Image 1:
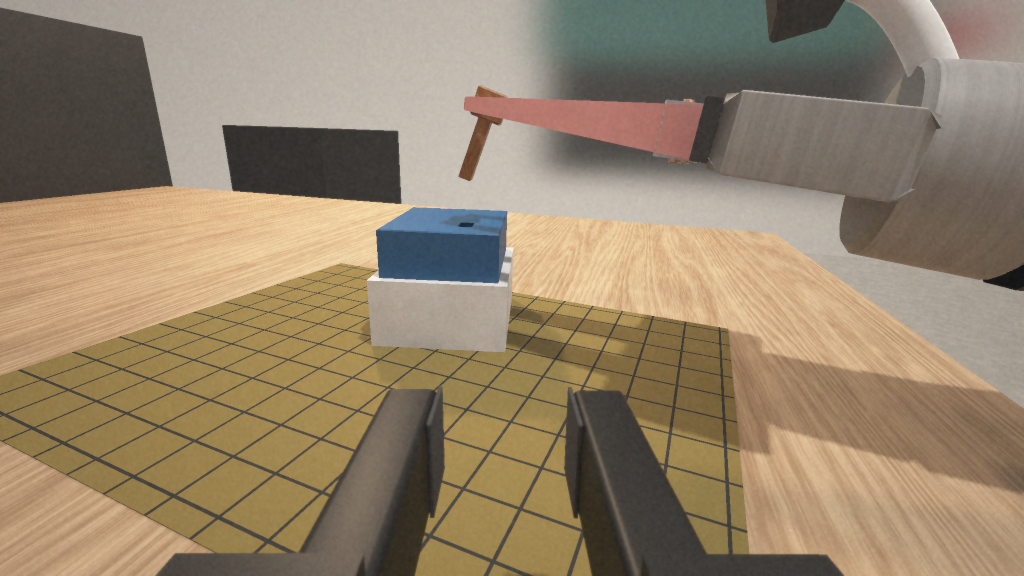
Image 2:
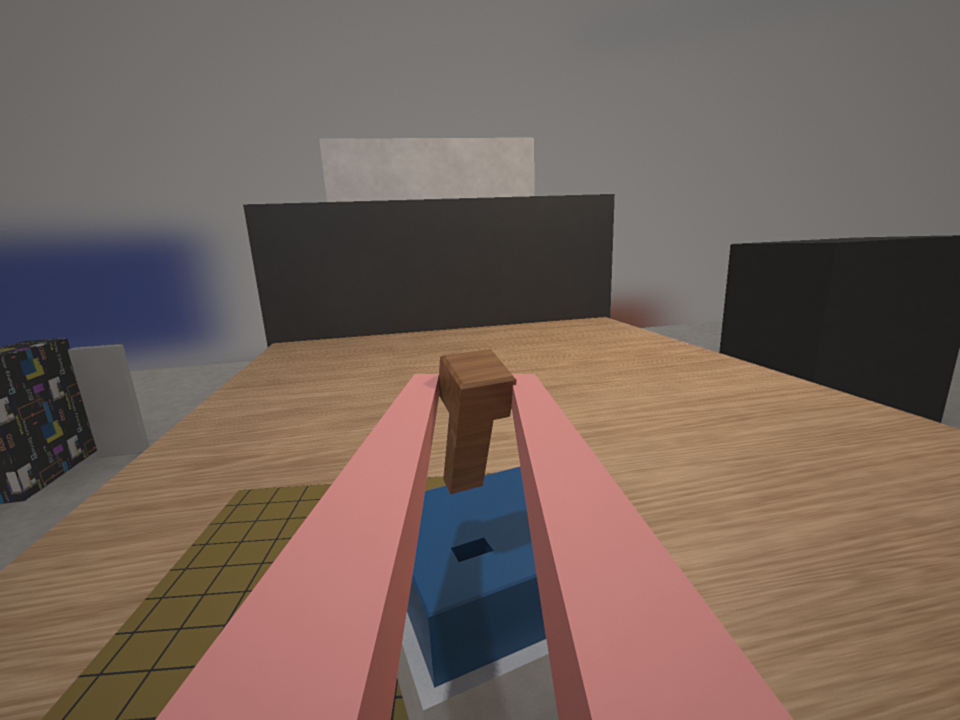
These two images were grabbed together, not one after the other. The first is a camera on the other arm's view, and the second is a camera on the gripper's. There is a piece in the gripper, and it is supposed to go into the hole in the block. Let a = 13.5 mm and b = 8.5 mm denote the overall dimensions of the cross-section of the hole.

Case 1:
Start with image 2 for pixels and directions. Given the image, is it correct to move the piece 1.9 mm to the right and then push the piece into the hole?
Not yet. Swing the piece's tail end 7.5 degrees to the left and 17.7 degrees away from the viewer, pivoting on its tip. Then make that move, and slide it straight in.
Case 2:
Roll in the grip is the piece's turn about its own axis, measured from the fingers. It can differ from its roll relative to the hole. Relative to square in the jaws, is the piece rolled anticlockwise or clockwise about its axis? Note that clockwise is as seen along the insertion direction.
Anticlockwise
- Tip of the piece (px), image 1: (465, 178)
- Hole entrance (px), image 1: (466, 224)
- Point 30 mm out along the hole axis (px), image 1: (466, 172)
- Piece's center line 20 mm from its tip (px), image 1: (477, 144)
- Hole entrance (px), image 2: (471, 549)
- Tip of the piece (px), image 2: (462, 483)
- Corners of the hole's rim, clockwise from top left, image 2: (450, 547), (484, 537), (493, 550), (458, 562)
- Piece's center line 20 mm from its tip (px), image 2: (468, 440)
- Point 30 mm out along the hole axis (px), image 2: (467, 474)
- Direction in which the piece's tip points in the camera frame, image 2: [-0.10, 0.84, 0.53]
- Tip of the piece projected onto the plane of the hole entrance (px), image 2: (466, 550)
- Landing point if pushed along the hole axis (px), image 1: (465, 225)
